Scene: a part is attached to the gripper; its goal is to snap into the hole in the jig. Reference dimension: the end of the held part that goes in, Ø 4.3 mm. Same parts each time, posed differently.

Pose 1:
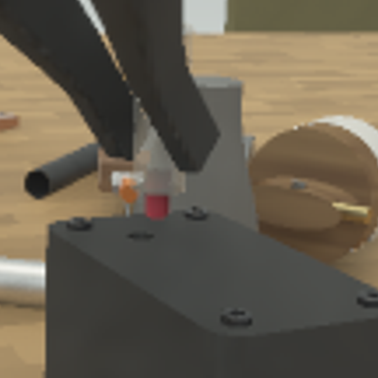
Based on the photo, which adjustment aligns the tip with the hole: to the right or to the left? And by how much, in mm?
2.7 mm left
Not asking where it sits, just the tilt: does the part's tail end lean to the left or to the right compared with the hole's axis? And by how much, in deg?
0.0 degrees
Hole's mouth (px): (140, 236)

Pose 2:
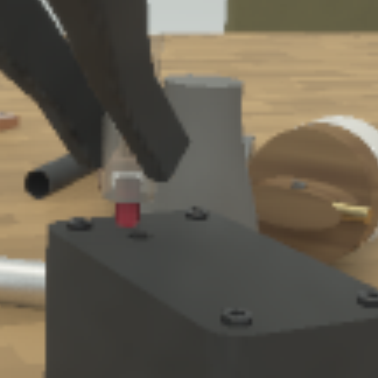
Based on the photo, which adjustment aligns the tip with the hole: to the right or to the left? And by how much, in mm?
2.4 mm right
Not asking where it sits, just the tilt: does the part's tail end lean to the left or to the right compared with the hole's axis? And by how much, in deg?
0.0 degrees
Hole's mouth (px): (140, 236)
